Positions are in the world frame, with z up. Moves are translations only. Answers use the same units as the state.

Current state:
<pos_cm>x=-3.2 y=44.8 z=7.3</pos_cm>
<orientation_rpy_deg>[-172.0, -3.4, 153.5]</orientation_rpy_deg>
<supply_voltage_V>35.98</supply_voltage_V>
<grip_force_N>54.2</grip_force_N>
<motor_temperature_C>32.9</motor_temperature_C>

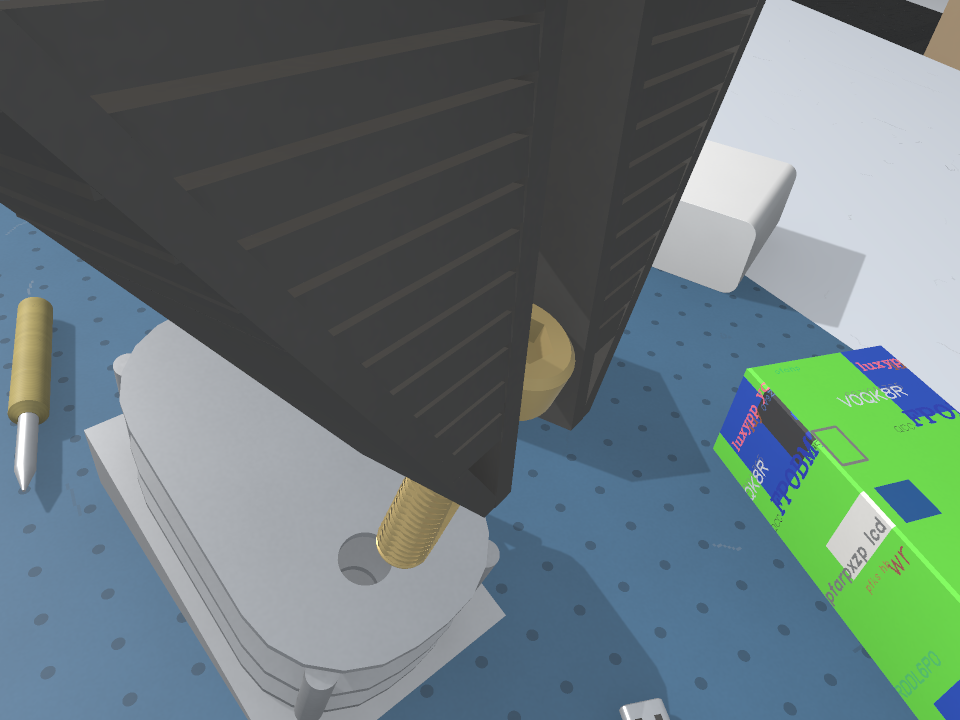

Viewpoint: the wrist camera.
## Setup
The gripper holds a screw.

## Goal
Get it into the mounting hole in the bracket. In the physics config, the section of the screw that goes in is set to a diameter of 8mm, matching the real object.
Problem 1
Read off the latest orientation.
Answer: [-172.0, -3.4, 153.5]
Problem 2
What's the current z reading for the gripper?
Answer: 7.3
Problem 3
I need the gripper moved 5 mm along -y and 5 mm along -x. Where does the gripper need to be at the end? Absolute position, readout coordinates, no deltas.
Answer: x=-3.7 y=44.3 z=7.3
